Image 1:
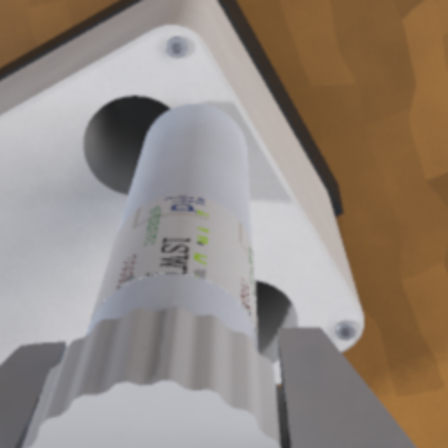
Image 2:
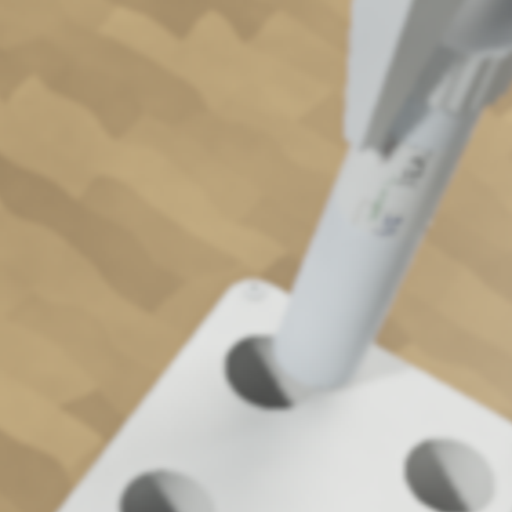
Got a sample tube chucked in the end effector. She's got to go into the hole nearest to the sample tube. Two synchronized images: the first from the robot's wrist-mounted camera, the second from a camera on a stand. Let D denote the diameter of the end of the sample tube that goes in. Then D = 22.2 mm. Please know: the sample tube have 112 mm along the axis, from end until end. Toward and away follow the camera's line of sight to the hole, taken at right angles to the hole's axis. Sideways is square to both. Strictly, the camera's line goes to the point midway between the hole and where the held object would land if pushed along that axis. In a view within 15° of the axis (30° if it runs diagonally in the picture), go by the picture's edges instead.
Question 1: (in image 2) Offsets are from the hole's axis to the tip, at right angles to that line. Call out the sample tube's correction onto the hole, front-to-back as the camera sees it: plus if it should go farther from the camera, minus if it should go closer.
-9.5 mm
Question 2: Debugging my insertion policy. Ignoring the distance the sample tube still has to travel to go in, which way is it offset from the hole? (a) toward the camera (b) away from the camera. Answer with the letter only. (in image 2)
b
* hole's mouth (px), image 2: (269, 371)
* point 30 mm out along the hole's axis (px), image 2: (301, 293)
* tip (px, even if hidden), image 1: (195, 152)
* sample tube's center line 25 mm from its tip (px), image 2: (345, 287)
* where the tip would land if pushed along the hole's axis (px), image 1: (195, 149)
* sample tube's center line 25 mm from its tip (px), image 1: (190, 192)
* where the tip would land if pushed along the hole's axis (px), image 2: (315, 357)
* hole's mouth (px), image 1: (136, 146)
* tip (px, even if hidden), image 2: (317, 352)
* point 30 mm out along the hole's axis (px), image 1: (120, 195)
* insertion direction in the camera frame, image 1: [-0.03, -0.25, 0.97]
